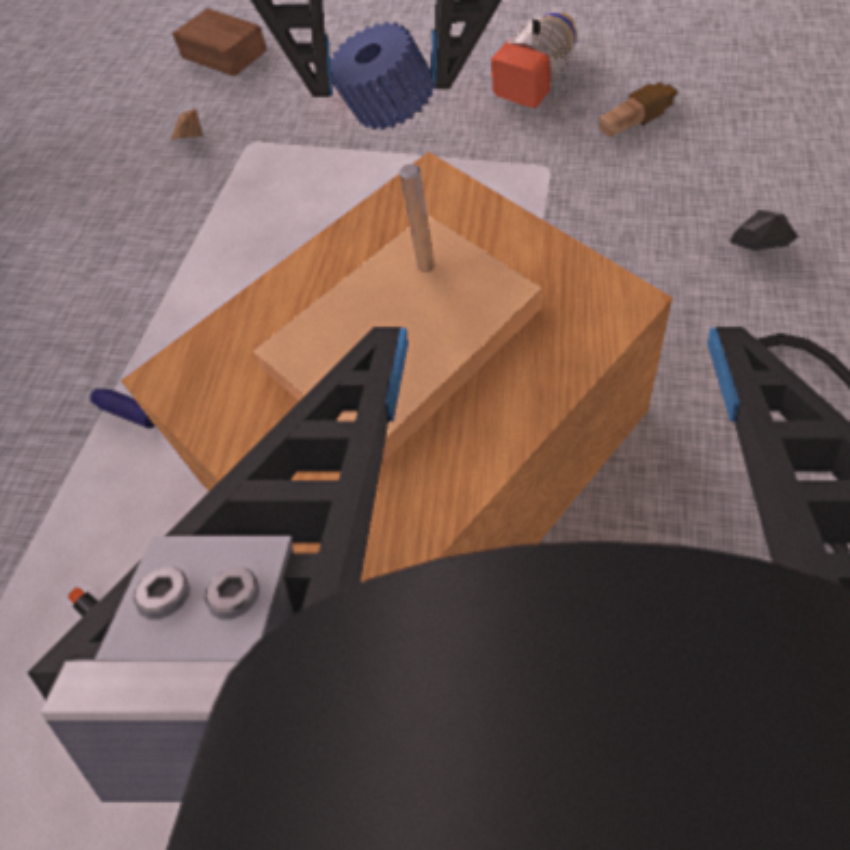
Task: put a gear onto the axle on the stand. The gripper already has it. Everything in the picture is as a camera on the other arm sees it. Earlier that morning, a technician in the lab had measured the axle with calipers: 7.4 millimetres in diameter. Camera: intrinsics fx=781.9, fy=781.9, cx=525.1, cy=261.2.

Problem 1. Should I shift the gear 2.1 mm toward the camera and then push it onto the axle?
No. That move goes the wrong way. Swing the gear's back end 19° right, pivoting on its bottom. Move the gear 2.1 mm away from the camera. Then slide it straight on.
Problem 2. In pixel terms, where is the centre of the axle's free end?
[409, 169]
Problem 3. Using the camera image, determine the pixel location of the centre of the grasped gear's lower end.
[395, 97]
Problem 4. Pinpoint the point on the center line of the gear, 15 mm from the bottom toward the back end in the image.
[373, 61]
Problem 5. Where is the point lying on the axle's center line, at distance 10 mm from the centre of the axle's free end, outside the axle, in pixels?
[405, 147]
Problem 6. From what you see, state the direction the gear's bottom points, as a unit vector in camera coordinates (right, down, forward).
[0.33, 0.55, 0.77]
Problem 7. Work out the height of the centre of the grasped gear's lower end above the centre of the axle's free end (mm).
32.7 mm
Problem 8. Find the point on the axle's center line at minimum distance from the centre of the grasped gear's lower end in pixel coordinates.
[396, 92]
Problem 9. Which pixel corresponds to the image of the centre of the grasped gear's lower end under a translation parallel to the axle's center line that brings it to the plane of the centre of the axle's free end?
[409, 173]
